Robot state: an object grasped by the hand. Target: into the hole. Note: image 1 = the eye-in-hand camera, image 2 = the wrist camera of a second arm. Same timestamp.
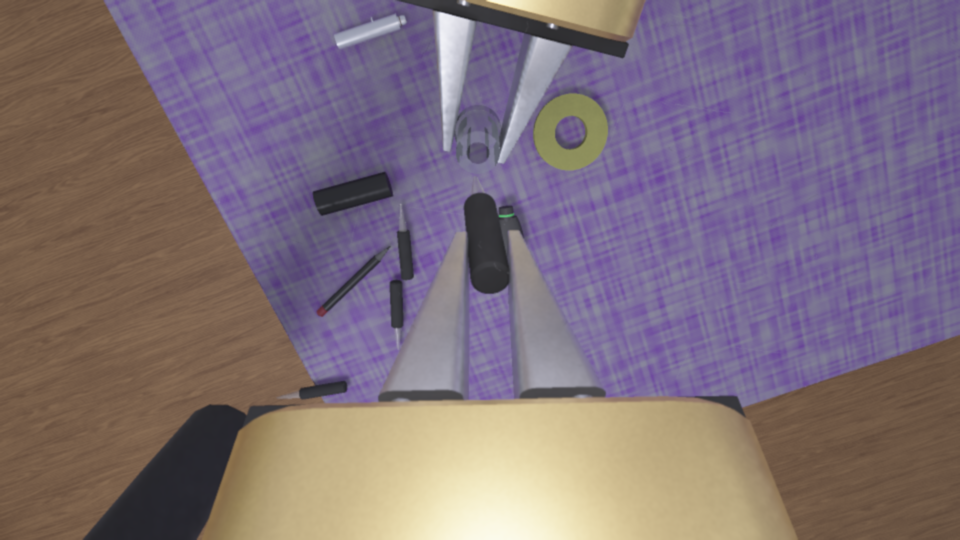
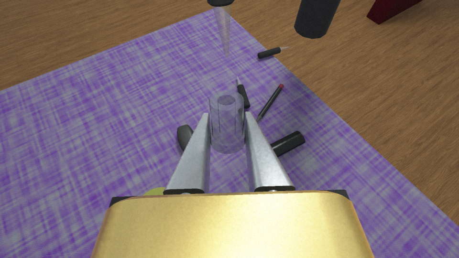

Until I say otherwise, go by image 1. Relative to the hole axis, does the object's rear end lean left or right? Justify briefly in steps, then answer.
Leading end at (475, 177)
50 mm back along its center line: (486, 250)
If it were straight, that would be at (474, 250)
The difference has a component of 11.6 px right
At about 3.41 px/mm, that's 11.6 / 3.41 = 3.4 mm
Its rear end leans asin(3.4 / 50) = 4° that way, so its leading end points left
=> right
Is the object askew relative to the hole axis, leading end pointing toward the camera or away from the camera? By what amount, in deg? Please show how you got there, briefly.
Leading end at (475, 177)
50 mm back along its center line: (486, 250)
If it were straight, that would be at (474, 250)
The difference has a component of 0.1 px toward the camera
At about 2.86 px/mm, that's 0.1 / 2.86 = 0.0 mm
Its rear end leans asin(0.0 / 50) = 0° that way
=> 0 degrees
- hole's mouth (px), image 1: (478, 153)
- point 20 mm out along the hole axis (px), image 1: (478, 173)
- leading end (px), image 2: (226, 56)
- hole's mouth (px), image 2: (226, 99)
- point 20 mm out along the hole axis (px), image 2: (225, 65)
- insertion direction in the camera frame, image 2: [0.02, 0.74, 0.67]
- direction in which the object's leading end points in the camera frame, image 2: [0.09, 0.73, 0.68]
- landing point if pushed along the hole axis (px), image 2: (228, 99)
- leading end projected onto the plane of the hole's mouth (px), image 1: (475, 153)
